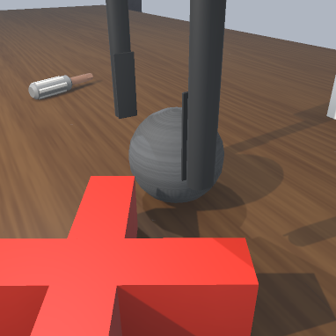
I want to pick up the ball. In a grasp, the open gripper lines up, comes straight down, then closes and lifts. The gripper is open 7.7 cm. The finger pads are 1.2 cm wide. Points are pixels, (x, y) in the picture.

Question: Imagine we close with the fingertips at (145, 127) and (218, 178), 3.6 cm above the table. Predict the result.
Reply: It's held firmly, and lifts cleanly.
